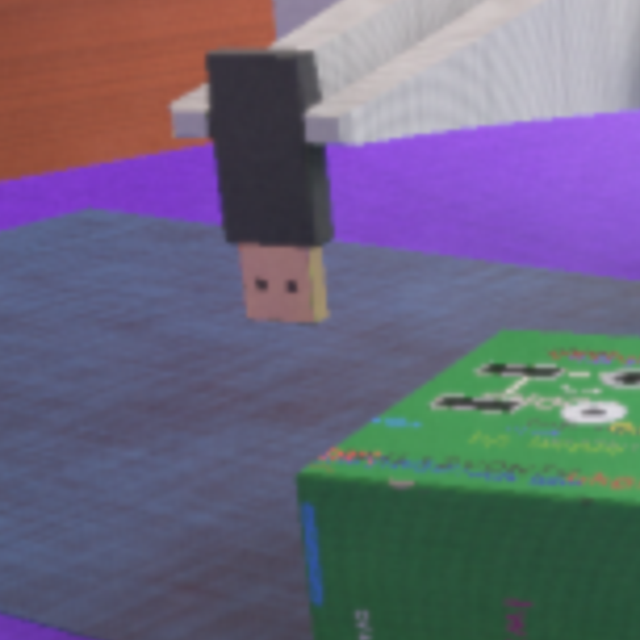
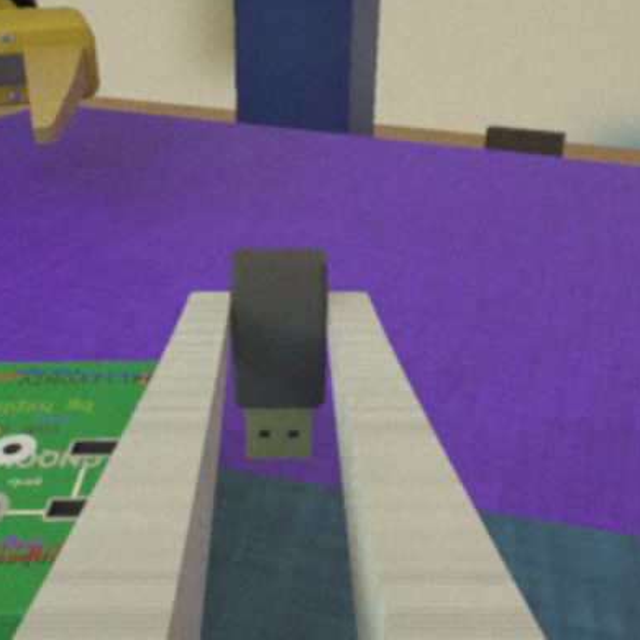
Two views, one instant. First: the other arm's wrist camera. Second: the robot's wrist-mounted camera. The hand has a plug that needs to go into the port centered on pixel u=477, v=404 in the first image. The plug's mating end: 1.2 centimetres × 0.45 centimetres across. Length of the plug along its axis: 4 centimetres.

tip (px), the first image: [287, 318]
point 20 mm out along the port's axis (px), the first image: [467, 269]
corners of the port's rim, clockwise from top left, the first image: [432, 406], [445, 396], [521, 402], [509, 411]
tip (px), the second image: [278, 451]
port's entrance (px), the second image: [101, 447]
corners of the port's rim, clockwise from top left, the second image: [74, 441], [133, 440], [129, 454], [69, 455]
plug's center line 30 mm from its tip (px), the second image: [278, 309]
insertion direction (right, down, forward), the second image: [0.00, 0.93, 0.38]
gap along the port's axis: 7.6 mm
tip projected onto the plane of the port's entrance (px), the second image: [278, 484]
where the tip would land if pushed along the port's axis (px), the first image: [292, 366]
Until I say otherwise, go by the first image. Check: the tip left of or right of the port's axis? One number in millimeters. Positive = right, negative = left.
-27.2
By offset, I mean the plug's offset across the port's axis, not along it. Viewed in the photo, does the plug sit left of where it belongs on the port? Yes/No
Yes
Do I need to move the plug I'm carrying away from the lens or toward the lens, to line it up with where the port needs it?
I need to move it toward the lens.
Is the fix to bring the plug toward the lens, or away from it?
Toward the lens, 26.7 mm.
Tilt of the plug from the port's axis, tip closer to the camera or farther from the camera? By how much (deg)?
0°
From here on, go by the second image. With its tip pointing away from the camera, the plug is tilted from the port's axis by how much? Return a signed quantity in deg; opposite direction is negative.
1
